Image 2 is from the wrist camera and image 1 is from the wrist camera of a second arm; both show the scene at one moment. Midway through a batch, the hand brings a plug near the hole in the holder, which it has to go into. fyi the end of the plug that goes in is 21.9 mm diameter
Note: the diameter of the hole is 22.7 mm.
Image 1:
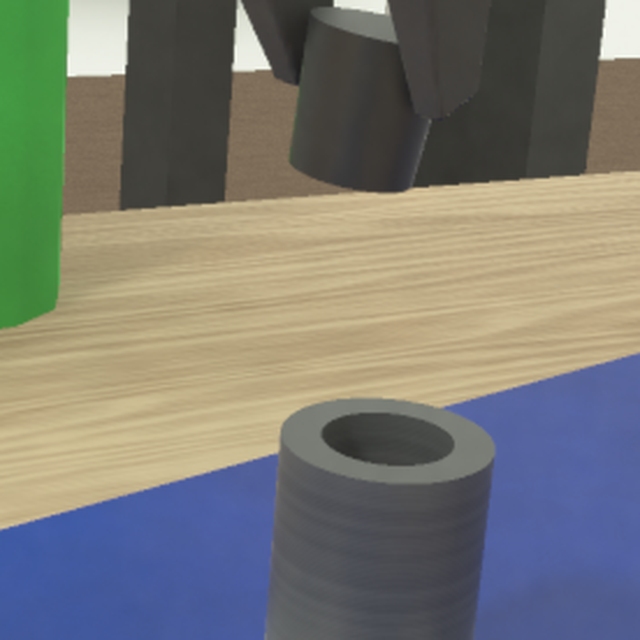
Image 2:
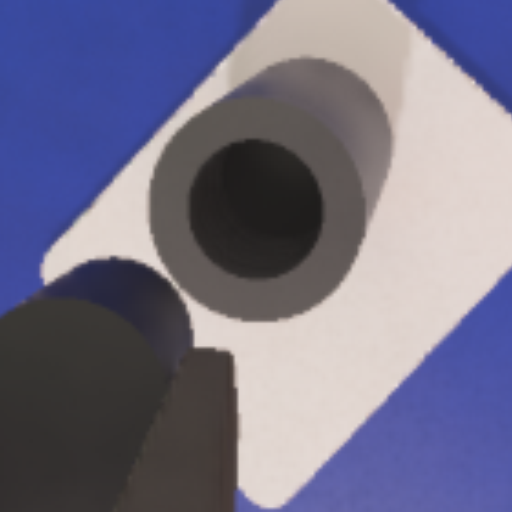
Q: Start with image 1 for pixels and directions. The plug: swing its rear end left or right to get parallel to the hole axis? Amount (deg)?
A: 7 degrees left
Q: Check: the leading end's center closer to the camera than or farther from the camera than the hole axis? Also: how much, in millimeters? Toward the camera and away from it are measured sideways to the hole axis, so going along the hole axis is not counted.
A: 1.0 mm farther
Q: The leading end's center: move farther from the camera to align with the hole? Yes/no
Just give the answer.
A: No
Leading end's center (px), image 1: (350, 172)
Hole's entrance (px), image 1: (388, 438)
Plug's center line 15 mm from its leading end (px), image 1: (369, 83)
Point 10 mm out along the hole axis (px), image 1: (393, 382)
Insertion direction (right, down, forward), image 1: [-0.09, 0.96, 0.28]
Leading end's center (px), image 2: (111, 341)
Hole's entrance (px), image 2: (255, 209)
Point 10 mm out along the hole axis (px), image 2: (241, 226)
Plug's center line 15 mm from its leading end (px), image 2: (81, 383)
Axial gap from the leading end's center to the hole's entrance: 45.2 mm
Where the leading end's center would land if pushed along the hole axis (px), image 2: (202, 239)
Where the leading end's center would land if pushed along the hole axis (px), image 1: (328, 430)
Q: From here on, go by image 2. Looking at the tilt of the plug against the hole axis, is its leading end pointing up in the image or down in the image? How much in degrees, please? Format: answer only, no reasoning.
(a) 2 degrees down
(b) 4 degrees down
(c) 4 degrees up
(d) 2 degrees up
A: b
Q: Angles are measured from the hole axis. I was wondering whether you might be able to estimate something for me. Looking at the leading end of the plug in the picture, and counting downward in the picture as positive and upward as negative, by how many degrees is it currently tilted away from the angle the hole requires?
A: +4°
